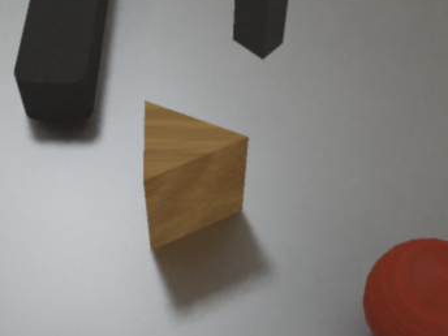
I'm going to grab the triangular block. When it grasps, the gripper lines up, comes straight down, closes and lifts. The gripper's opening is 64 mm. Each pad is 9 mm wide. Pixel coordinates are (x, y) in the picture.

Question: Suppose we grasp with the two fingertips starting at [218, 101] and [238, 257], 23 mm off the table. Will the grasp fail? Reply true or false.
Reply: false
